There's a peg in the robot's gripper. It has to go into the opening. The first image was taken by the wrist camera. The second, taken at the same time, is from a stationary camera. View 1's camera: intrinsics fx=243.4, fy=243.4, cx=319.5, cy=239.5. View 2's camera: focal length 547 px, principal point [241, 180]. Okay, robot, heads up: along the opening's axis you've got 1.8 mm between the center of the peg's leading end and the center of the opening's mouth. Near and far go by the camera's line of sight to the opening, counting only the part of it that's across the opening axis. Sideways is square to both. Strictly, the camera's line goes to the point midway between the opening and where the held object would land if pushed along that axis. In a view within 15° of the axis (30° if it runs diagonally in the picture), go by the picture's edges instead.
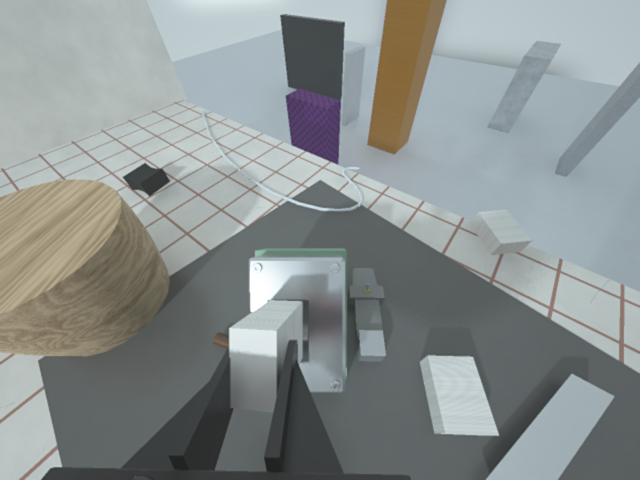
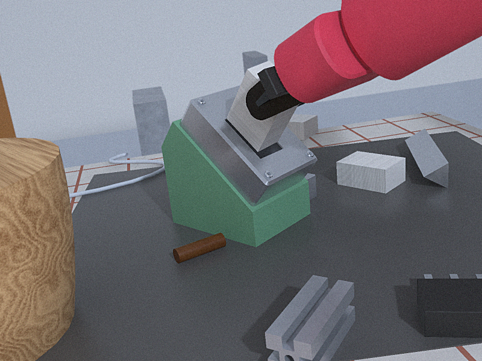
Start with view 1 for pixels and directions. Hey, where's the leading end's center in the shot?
[285, 328]
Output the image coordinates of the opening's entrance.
[288, 331]
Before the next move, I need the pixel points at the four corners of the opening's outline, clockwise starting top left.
[267, 300], [307, 300], [308, 362], [268, 361]
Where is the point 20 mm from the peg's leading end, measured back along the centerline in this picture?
[272, 344]
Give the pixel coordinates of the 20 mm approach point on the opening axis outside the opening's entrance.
[281, 348]
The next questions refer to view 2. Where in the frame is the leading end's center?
[252, 129]
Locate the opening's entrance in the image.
[254, 134]
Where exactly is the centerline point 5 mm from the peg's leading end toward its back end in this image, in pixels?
[254, 124]
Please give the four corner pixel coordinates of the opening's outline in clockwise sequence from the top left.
[225, 119], [248, 111], [282, 148], [260, 158]
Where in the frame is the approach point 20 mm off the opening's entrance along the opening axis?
[268, 111]
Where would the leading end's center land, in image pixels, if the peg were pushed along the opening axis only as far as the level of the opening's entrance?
[251, 131]
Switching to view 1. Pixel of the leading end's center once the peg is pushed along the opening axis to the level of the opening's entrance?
[286, 327]
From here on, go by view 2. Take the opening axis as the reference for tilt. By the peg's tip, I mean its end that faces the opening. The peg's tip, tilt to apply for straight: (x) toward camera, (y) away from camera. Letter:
x
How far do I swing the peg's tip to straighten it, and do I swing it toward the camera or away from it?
6.6°, toward the camera
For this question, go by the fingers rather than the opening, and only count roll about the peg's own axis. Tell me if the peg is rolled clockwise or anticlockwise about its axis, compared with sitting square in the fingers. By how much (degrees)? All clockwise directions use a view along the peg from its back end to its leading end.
0.0°
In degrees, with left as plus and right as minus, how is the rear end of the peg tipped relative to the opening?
+3.5°
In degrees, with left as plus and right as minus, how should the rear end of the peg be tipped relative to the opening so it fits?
-3.5°
